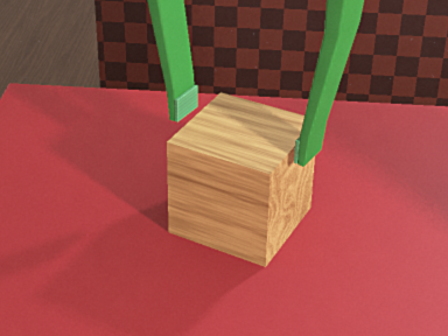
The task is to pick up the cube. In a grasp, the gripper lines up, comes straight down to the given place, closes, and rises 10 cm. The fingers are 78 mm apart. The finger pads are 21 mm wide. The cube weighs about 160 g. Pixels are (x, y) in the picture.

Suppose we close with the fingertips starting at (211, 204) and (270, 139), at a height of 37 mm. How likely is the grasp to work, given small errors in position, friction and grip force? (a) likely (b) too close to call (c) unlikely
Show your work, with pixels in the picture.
Way in: clear.
The fingers overlap it by 28 mm from their tips.
Width at the pads: 64 mm
Once gripped, the pads press on it head-on.
Weight: about 160 g
Center of mass: (242, 176), 1 mm horizontally from the middle of where it's gripped
The pads can hold that.
Answer: a
